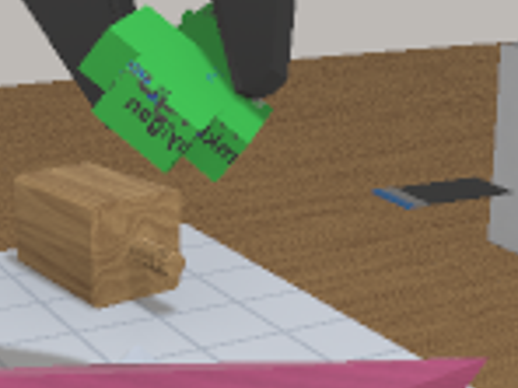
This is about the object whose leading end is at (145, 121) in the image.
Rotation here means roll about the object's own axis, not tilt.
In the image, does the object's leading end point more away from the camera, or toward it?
toward

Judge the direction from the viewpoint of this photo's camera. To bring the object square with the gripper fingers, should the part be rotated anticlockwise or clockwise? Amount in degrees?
clockwise, 29°

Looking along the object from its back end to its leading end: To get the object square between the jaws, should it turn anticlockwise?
yes
